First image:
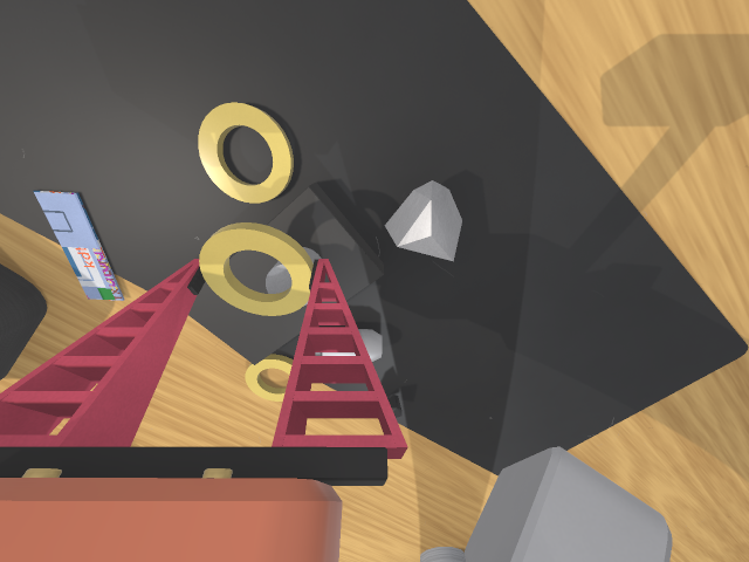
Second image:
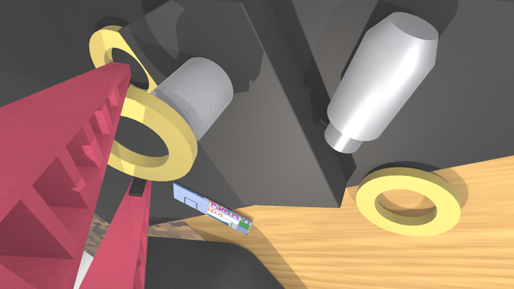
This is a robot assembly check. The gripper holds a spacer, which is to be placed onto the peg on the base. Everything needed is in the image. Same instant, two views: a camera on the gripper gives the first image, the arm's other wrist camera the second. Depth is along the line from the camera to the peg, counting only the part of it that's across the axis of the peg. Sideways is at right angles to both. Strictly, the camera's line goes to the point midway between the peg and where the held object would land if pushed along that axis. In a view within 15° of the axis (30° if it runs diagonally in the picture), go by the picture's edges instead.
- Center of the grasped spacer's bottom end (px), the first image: (262, 270)
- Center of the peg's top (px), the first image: (290, 286)
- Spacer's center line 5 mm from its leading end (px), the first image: (258, 277)
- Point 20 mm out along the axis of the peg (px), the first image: (276, 310)
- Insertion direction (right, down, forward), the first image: [0.00, -0.45, 0.89]
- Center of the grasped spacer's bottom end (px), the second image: (139, 133)
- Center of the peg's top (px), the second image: (174, 117)
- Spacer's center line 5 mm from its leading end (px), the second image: (132, 142)
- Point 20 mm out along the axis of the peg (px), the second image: (137, 156)
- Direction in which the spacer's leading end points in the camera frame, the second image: [0.18, -0.73, 0.65]
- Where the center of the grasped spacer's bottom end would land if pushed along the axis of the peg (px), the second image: (150, 122)
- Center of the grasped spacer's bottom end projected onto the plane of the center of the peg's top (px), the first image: (268, 264)
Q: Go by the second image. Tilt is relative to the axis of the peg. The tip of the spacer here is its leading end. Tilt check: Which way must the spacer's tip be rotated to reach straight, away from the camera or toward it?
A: The tip must be rotated 7° toward the camera.
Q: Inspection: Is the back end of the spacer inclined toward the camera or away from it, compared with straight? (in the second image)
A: The back end is inclined 7° toward the camera.
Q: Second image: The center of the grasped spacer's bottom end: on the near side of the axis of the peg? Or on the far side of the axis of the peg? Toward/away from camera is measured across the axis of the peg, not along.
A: Far side
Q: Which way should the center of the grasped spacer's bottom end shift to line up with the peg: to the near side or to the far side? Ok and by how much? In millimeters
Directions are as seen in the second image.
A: 13.2 mm to the near side
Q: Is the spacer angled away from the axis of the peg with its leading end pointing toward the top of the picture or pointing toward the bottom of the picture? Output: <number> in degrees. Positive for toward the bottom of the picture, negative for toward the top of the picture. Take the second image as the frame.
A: -10
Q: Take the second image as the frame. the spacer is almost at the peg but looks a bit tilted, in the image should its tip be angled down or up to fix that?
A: its tip should be angled down.
